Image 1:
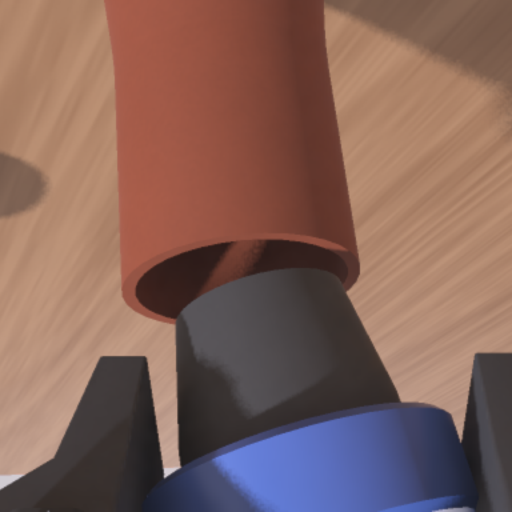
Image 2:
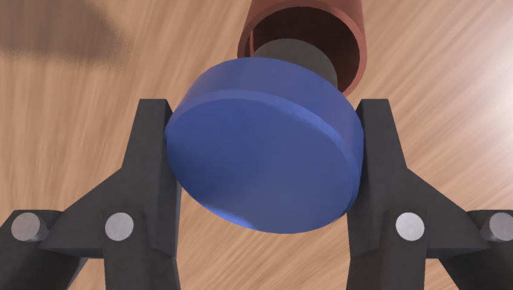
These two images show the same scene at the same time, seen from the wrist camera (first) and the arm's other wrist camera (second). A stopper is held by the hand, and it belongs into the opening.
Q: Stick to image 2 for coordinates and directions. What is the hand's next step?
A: Swing the stopper's rear end 8 degrees to the right, pivoting on its leading end. Shift the stopper 1.7 mm to the right and 2.4 mm toward the viewer. Then guide it straight in.
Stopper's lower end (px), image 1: (260, 307)
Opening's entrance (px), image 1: (243, 285)
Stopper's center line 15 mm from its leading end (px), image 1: (289, 421)
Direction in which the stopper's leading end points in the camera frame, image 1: [-0.29, -0.86, 0.43]
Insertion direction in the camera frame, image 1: [-0.16, -0.88, 0.44]
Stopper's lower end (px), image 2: (291, 79)
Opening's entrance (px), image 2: (300, 61)
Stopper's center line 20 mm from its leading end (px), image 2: (270, 135)
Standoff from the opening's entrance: 4.3 mm
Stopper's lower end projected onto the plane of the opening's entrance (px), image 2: (292, 69)
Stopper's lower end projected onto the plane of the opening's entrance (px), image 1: (256, 276)

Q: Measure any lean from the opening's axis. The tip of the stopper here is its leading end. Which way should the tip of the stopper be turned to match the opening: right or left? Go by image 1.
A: Right

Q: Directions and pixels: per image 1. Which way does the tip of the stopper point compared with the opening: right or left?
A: Left

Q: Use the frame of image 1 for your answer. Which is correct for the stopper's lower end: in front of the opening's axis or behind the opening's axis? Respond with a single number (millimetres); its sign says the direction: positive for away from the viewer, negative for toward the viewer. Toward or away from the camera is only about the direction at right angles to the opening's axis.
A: -2.4

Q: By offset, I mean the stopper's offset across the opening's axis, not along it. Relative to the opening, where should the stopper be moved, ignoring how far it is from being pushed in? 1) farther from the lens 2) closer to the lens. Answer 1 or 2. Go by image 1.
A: 1
